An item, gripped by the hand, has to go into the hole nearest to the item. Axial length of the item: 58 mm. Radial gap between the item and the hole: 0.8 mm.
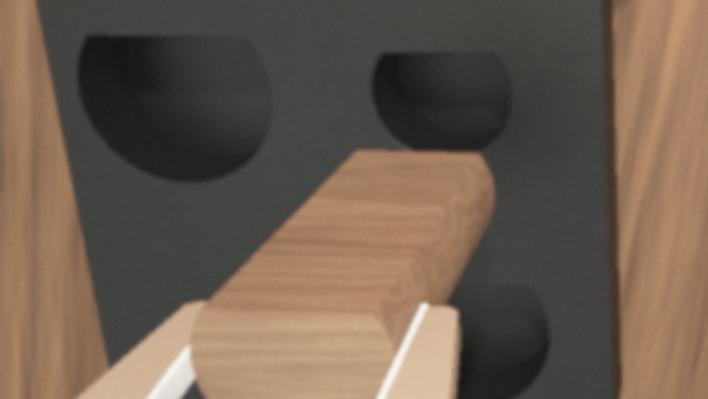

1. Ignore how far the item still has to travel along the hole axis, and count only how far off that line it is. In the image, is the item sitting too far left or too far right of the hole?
Right
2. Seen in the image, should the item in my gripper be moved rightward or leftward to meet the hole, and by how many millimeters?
Leftward, 3 mm
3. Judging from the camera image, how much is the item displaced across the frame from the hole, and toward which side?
3 mm toward the right
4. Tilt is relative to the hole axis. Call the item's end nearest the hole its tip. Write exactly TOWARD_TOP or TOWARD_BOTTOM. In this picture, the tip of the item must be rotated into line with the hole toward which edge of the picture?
TOWARD_BOTTOM
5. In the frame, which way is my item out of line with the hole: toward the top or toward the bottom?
bottom
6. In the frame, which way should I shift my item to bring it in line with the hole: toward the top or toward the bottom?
top
